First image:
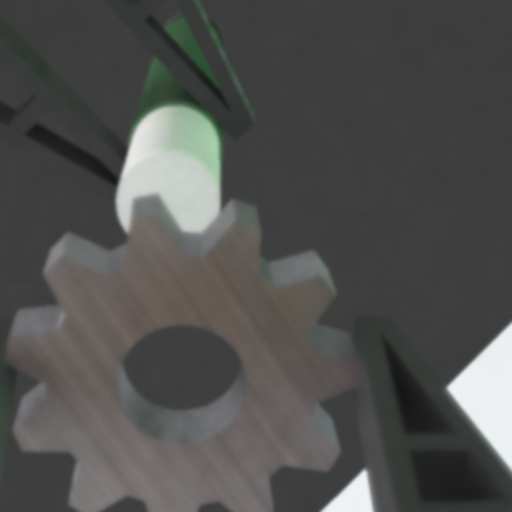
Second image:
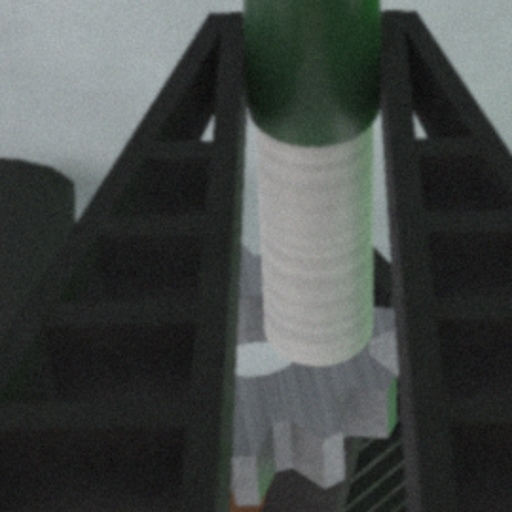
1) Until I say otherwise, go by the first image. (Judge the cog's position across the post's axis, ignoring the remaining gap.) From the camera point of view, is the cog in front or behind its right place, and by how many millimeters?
Behind, 12 mm

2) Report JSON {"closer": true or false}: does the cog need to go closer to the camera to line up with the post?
{"closer": true}

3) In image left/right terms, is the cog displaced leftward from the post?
No

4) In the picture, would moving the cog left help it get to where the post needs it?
Yes

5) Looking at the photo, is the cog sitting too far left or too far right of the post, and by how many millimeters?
Too far right, 3 mm

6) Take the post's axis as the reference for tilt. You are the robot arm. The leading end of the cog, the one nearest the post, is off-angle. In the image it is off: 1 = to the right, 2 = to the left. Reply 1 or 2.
2

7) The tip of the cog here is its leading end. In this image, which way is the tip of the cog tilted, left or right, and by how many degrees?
Left, 1.5 degrees
